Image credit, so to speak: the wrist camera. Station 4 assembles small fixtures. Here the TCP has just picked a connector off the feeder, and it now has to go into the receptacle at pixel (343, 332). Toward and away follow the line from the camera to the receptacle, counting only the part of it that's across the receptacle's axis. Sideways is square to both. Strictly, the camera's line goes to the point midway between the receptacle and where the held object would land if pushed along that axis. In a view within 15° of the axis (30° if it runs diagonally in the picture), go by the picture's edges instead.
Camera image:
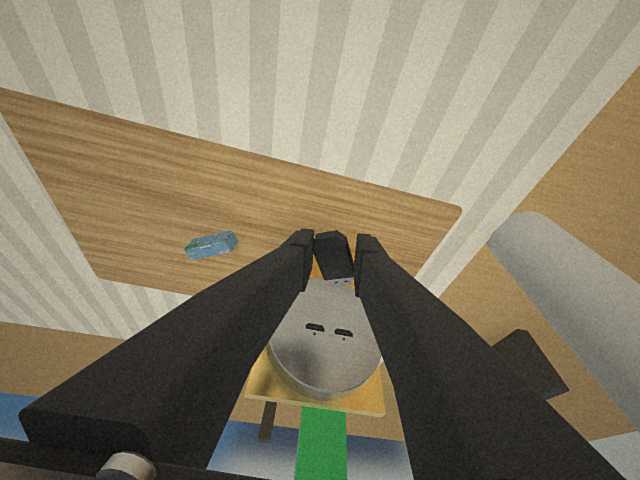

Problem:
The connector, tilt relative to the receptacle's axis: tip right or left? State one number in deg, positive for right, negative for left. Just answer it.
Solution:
28
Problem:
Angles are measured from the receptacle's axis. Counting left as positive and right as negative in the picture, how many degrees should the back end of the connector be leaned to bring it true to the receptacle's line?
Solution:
-28°
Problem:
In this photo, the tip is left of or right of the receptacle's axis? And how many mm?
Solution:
16.2 mm left
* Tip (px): [342, 283]
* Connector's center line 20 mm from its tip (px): [335, 261]
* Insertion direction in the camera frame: [-0.25, 0.76, 0.60]
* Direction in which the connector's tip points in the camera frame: [0.27, 0.78, 0.56]
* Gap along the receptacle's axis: 46.5 mm
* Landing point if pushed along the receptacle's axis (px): [324, 321]
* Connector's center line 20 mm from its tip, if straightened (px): [352, 262]
